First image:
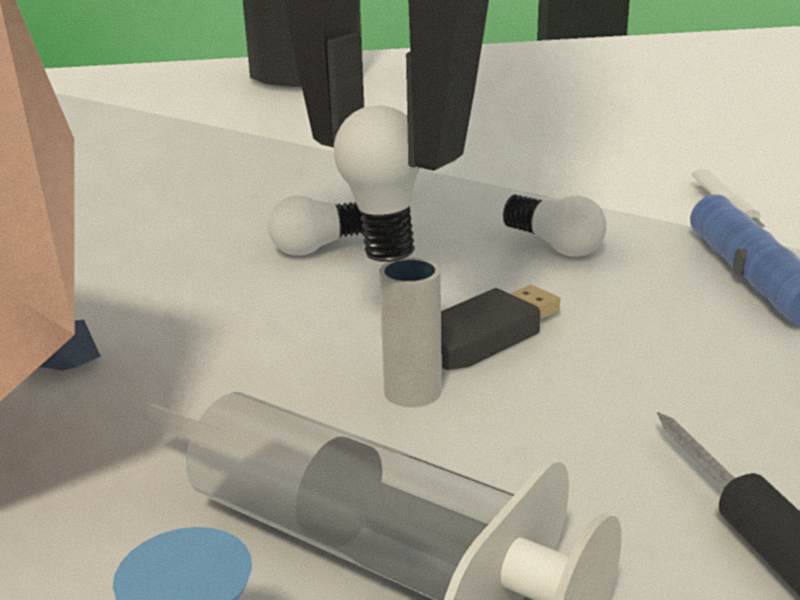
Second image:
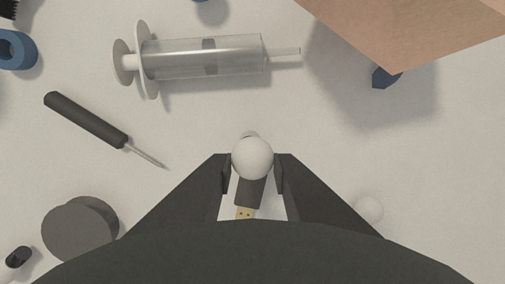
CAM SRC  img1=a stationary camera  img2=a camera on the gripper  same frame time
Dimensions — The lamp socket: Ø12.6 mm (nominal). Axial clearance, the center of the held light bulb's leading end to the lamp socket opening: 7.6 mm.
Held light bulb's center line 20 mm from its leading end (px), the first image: (381, 171)
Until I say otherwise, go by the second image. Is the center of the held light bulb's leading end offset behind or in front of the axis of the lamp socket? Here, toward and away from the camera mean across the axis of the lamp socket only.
In front
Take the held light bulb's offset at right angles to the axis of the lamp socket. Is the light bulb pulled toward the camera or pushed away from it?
pulled
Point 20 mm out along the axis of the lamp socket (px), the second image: (249, 166)
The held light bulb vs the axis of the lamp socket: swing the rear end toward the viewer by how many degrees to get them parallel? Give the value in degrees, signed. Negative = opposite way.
-1.8
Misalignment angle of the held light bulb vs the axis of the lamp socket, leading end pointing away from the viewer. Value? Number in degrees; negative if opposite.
1.8
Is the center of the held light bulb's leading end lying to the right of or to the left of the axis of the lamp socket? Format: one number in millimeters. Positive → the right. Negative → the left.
0
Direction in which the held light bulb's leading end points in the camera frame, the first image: [0.10, 0.89, 0.44]
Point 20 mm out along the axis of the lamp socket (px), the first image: (407, 193)
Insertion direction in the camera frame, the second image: [0.00, -0.24, 0.97]
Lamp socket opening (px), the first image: (409, 270)
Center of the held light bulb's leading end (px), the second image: (249, 145)
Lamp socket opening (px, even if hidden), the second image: (249, 154)
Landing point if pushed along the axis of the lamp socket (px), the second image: (249, 142)
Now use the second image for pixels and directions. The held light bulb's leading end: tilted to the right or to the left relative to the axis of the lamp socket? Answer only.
Left
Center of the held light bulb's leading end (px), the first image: (390, 252)
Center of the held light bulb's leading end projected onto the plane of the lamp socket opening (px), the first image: (391, 281)
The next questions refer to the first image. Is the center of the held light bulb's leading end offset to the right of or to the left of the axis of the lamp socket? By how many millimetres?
5 mm left
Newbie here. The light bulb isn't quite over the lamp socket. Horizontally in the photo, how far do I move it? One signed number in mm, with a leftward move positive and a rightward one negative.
-5 mm
